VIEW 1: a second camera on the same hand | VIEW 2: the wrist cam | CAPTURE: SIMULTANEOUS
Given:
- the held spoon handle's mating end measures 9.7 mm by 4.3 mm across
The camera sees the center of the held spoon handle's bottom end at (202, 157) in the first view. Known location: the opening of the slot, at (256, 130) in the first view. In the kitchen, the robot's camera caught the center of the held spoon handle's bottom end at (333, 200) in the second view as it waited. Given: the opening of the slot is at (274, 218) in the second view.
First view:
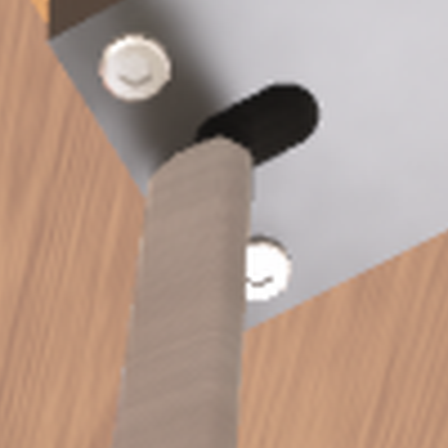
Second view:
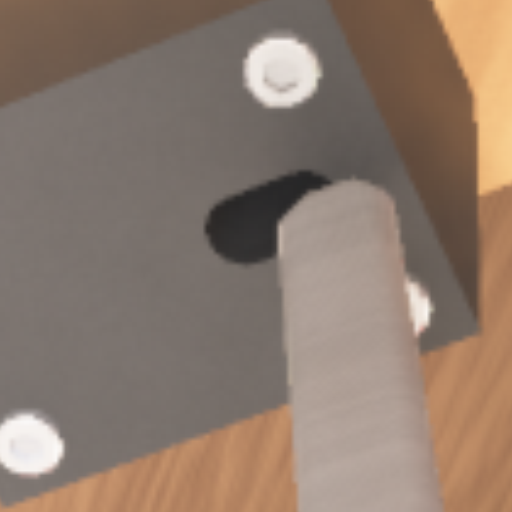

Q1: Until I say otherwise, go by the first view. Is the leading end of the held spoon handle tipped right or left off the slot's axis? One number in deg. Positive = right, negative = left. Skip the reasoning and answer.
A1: 5
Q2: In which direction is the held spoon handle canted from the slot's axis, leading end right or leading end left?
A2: Right
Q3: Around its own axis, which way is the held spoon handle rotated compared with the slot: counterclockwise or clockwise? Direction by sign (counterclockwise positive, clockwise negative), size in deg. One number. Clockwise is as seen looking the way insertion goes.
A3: -4
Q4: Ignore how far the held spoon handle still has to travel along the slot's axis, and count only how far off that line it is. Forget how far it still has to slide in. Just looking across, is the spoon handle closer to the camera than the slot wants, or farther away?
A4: farther away
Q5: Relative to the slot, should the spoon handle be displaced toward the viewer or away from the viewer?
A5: Toward the viewer
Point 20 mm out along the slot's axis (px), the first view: (271, 235)
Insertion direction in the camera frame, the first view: [0.01, -0.56, 0.83]
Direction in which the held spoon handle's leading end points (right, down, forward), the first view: [0.10, -0.56, 0.82]
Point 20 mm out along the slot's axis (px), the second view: (259, 336)
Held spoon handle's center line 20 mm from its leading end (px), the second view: (347, 316)
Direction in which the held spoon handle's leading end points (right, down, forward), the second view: [-0.08, -0.56, 0.83]
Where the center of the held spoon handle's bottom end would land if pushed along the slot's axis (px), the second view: (334, 198)
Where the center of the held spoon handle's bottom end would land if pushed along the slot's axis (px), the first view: (202, 155)
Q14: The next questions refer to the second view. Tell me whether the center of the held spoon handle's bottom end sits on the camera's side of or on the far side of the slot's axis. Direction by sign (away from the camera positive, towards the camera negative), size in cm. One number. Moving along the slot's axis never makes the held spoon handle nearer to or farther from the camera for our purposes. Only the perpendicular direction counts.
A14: -0.24
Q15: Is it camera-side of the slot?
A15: Yes.
